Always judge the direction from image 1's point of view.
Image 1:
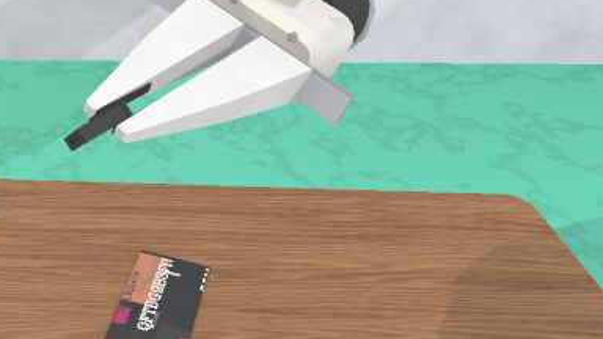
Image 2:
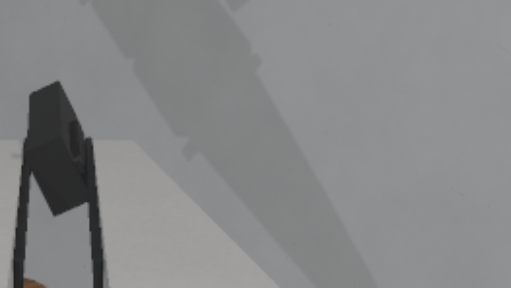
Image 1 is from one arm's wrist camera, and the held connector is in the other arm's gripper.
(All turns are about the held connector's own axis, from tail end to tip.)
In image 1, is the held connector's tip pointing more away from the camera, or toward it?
Toward

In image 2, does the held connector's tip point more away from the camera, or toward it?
Away

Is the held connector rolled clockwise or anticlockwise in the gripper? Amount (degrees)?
25° clockwise

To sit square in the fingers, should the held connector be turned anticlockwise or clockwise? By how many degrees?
25° anticlockwise
